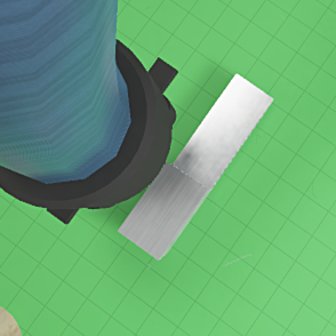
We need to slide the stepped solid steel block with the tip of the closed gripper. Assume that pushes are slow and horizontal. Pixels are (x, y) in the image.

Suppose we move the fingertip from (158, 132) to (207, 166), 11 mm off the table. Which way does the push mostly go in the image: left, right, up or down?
right

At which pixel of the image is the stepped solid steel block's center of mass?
(186, 182)

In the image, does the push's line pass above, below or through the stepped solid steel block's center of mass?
Above it

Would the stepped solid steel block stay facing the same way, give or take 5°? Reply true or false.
false
